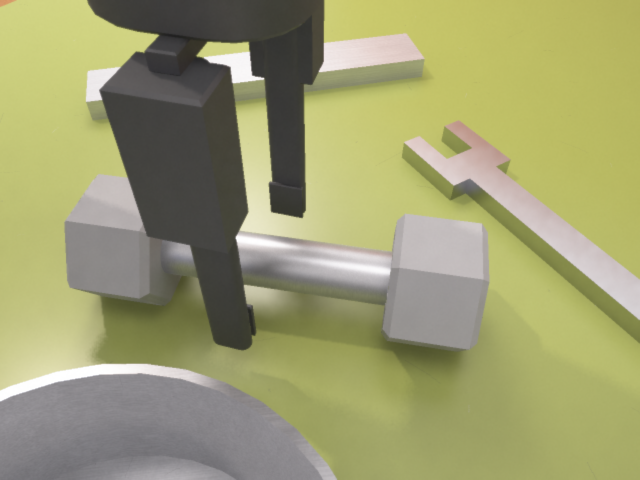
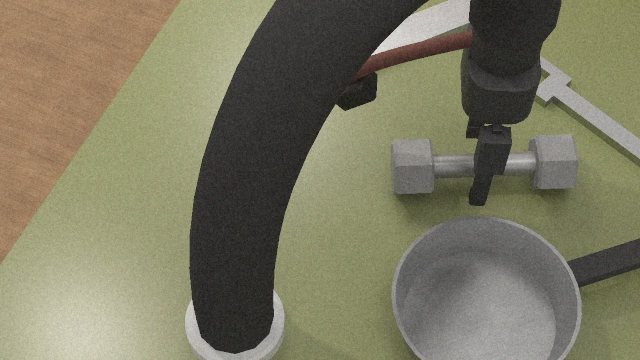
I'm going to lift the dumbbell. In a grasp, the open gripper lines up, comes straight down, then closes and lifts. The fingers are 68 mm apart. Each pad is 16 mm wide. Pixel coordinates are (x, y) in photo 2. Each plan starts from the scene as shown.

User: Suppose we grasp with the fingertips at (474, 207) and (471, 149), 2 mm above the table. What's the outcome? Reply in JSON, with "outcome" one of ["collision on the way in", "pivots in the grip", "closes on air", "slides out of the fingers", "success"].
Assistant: {"outcome": "success"}

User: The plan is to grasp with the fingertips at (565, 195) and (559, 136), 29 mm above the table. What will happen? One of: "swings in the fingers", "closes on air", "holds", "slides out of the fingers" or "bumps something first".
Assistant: bumps something first

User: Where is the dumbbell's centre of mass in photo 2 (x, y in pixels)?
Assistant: (482, 164)

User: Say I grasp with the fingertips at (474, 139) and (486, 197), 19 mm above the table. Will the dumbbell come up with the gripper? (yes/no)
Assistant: yes
